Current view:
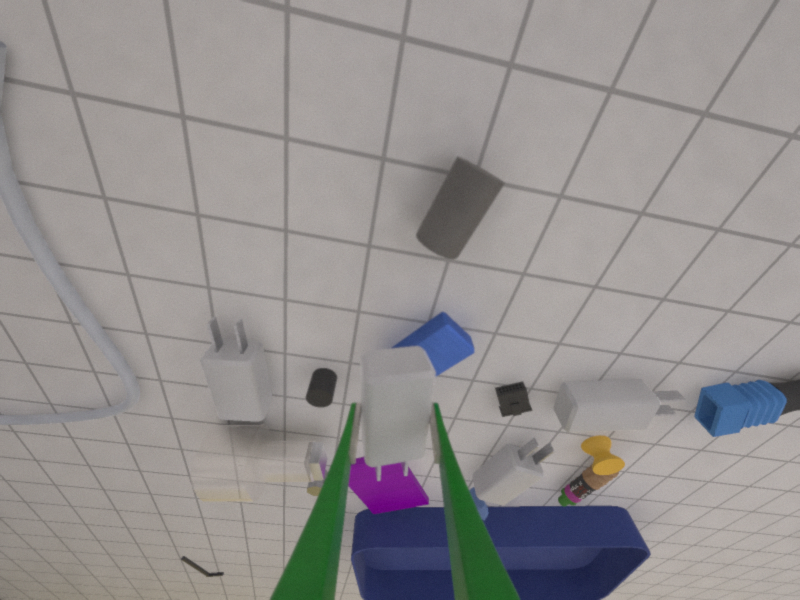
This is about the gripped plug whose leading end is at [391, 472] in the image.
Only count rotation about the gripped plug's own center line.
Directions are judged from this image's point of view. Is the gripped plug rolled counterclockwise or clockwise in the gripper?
counterclockwise
